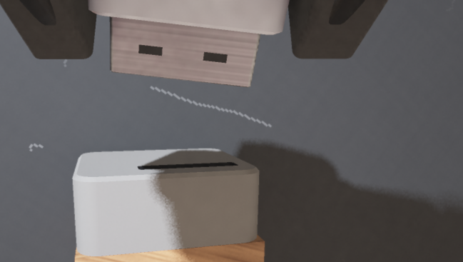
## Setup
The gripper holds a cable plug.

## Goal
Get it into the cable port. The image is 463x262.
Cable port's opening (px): (188, 165)
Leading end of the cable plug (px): (181, 75)
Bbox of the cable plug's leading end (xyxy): [109, 64, 250, 88]
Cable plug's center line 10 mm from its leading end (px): (185, 25)
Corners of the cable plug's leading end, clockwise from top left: (114, 64), (248, 79), (250, 88), (109, 72)
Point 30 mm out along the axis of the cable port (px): (188, 56)
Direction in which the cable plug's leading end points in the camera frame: [-0.10, 0.84, 0.53]
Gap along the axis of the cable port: 0.0238 m
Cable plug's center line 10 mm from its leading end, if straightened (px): (180, 24)
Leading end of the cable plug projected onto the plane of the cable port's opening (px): (181, 188)

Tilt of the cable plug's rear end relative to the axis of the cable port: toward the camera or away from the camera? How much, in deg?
Toward, 21°

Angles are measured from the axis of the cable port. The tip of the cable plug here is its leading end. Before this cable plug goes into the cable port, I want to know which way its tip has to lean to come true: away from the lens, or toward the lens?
Toward the lens

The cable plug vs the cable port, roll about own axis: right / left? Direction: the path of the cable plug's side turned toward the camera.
Left

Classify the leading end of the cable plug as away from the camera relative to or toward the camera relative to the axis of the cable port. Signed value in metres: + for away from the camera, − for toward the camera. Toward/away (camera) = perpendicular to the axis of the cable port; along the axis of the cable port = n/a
-0.0272
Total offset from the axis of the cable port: 0.0273 m
